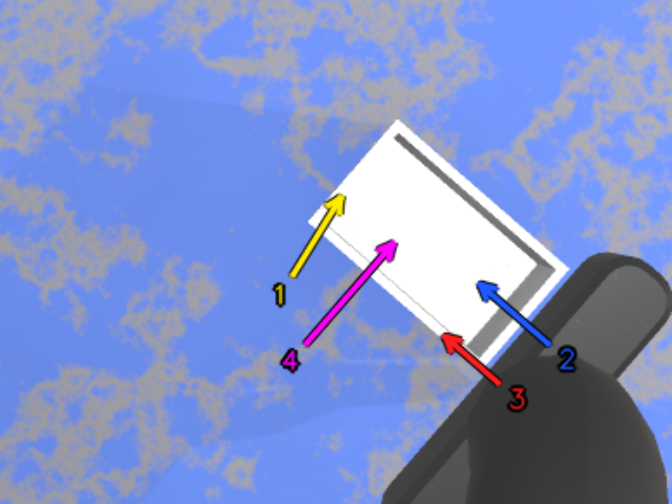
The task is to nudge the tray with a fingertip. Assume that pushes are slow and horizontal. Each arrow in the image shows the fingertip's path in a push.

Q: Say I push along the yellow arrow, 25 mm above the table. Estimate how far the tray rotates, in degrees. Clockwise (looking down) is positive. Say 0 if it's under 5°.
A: 27
